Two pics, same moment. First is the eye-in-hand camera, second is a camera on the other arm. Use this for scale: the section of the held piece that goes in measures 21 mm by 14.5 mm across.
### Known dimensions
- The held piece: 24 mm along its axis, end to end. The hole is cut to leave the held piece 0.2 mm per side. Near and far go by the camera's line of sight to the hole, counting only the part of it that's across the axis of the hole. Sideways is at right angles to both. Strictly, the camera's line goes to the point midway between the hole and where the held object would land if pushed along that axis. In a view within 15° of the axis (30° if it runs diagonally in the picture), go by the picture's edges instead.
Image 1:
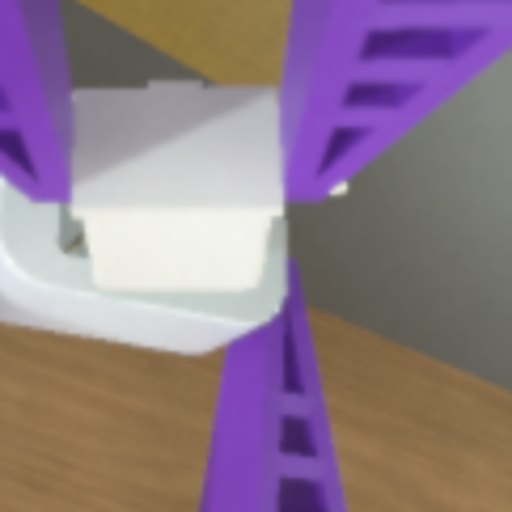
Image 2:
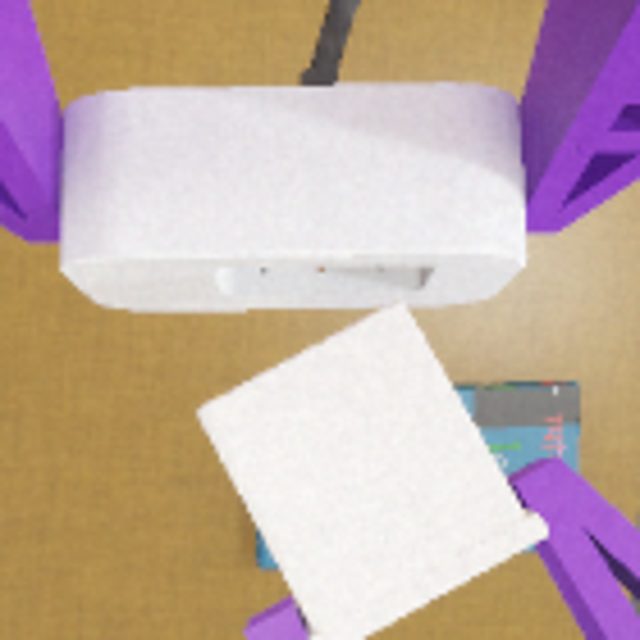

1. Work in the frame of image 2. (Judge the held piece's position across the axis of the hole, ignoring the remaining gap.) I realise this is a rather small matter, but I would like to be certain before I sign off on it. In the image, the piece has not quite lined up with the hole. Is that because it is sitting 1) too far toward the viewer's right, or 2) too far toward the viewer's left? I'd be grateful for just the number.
2

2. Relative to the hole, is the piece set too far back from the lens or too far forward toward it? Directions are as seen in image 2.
Too far forward toward the lens, 6 mm.

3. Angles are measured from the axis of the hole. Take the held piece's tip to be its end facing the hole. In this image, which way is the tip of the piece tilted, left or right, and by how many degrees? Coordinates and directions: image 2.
Left, 28 degrees

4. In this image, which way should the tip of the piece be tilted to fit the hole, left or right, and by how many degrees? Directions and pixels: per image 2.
Right, 28 degrees
